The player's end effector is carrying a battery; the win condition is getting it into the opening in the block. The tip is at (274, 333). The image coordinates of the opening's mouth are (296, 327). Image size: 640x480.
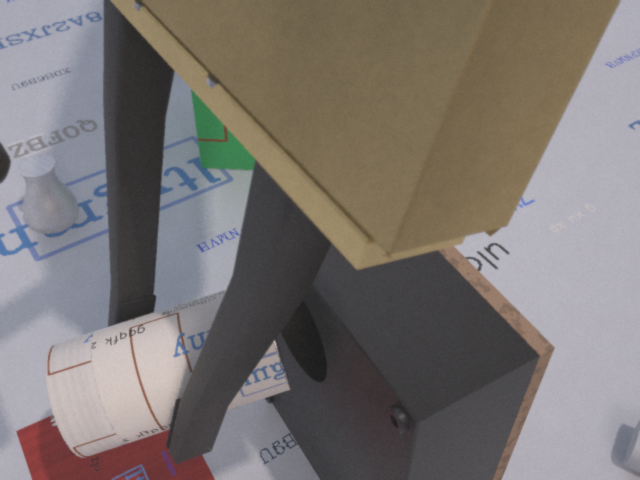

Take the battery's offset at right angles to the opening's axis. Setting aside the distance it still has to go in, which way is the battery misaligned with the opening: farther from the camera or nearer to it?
Farther
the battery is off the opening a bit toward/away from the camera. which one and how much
away, 3 mm
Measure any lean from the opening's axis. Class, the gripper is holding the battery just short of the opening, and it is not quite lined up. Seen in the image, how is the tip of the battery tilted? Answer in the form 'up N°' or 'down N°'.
down 7°
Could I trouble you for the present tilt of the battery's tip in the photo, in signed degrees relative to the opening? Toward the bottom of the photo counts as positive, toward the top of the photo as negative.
+7°
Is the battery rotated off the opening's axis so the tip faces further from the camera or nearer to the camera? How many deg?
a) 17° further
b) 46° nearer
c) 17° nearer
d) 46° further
c
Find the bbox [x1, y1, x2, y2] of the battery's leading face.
[257, 279, 291, 388]
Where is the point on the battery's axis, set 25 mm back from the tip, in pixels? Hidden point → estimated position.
(191, 360)
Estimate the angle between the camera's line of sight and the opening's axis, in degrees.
73
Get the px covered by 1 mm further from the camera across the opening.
1.0
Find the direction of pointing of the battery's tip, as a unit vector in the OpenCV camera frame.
[0.95, -0.30, 0.07]
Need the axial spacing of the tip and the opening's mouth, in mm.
6
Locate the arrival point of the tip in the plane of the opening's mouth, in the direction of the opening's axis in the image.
(292, 325)
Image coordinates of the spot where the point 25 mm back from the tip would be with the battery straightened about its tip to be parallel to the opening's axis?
(194, 370)
